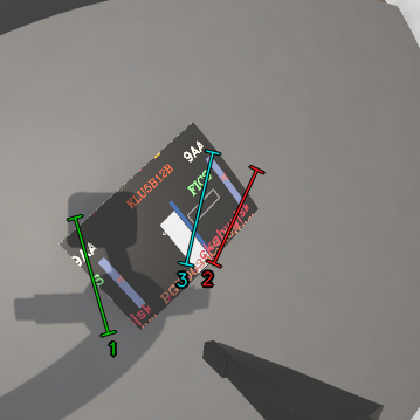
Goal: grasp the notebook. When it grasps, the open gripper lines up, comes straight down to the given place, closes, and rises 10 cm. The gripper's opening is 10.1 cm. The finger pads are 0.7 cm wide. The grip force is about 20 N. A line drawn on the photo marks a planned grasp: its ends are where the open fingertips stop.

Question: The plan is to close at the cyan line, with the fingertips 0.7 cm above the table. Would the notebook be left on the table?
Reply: Yes
